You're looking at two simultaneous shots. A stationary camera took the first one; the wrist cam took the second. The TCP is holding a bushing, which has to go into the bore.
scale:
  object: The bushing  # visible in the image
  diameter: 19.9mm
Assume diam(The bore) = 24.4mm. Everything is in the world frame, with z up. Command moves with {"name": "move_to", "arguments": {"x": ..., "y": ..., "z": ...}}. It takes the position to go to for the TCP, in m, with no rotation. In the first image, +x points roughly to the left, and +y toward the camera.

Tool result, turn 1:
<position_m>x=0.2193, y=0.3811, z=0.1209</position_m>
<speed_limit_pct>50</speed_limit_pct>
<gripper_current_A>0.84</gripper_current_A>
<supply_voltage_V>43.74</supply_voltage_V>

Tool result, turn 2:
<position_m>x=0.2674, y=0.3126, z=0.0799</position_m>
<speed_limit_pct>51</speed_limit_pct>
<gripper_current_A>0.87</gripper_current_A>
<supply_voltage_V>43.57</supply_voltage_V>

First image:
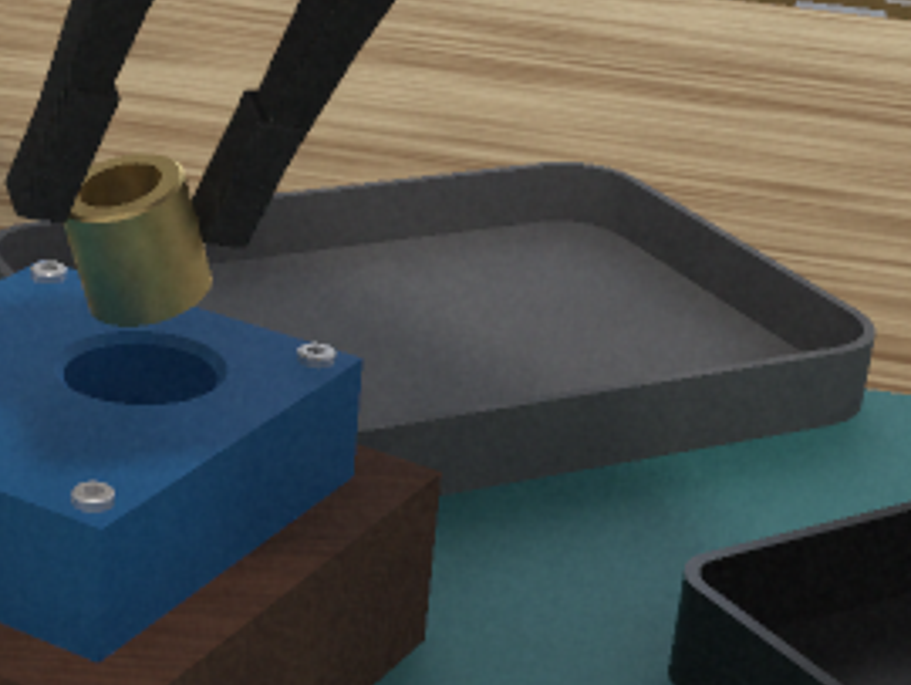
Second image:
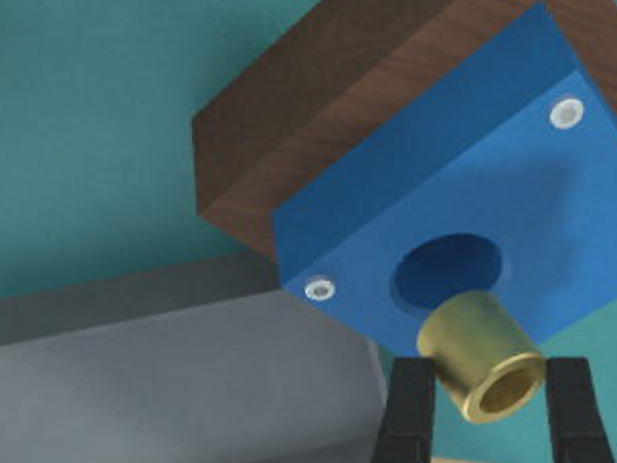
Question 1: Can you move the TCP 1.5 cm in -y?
{"name": "move_to", "arguments": {"x": 0.2674, "y": 0.2976, "z": 0.0799}}
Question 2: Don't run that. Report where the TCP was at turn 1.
x=0.2193, y=0.3811, z=0.1209
